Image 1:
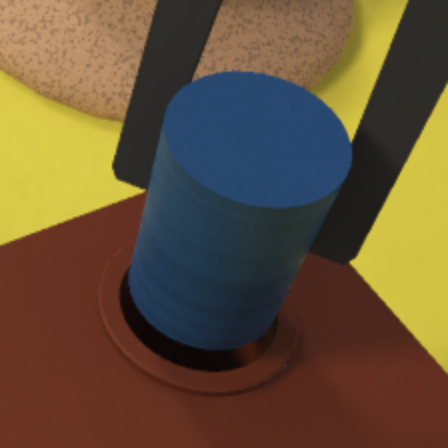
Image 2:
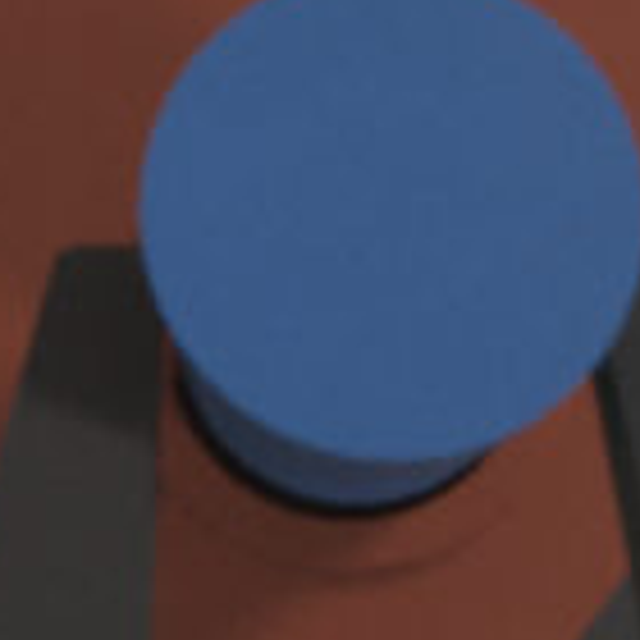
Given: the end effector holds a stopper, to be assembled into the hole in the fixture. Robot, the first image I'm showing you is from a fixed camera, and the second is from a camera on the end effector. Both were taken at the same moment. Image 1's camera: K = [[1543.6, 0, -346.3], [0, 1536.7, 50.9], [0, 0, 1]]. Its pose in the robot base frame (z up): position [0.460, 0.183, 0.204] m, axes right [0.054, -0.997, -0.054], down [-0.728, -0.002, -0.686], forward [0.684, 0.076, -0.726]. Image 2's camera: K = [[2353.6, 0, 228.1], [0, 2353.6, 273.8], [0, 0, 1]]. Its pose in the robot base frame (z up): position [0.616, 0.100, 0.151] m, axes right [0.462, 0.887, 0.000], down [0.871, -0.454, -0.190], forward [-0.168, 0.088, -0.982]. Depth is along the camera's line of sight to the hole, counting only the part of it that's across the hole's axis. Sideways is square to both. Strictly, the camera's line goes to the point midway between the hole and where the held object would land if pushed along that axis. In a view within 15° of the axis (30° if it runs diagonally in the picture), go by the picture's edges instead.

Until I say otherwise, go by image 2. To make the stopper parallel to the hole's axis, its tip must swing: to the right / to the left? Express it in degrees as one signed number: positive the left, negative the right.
0
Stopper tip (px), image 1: [202, 288]
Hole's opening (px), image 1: [197, 306]
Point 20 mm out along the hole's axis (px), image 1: [225, 227]
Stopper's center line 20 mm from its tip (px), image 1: [231, 207]
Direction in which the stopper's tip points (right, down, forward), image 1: [0.05, 0.69, 0.72]
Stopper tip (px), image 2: [354, 330]
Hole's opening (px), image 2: [347, 340]
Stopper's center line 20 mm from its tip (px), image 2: [373, 269]
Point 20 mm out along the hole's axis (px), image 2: [365, 281]
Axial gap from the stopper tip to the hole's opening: 4.3 mm
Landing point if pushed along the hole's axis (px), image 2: [350, 341]
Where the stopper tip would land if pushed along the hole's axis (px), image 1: [196, 305]

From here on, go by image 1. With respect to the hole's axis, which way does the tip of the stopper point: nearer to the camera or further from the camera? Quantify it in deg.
0°
